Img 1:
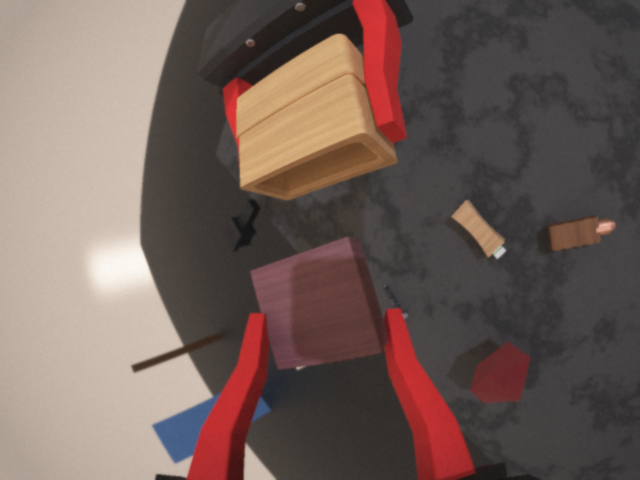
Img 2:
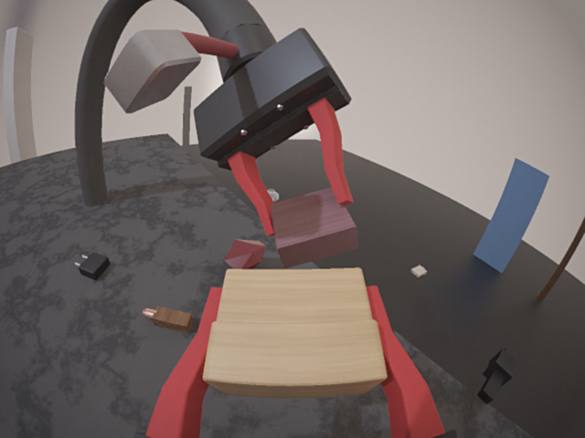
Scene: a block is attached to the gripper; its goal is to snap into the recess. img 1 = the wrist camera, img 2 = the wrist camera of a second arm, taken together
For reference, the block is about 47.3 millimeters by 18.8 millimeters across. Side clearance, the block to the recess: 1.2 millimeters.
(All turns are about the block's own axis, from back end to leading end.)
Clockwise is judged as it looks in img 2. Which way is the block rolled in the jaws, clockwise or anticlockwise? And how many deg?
clockwise, 22 degrees
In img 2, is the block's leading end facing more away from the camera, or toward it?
toward
